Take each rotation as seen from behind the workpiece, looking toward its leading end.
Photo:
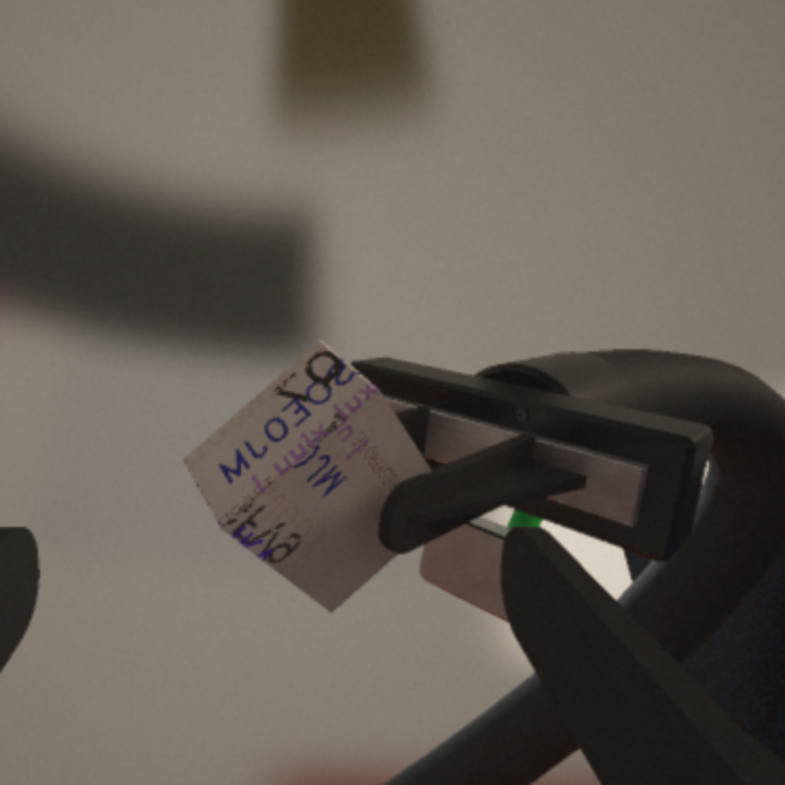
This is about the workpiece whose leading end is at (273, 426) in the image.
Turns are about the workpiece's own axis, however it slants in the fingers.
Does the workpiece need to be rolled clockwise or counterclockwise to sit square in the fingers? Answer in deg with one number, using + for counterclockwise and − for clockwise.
-22

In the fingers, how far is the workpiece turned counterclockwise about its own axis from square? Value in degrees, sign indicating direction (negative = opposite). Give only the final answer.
22
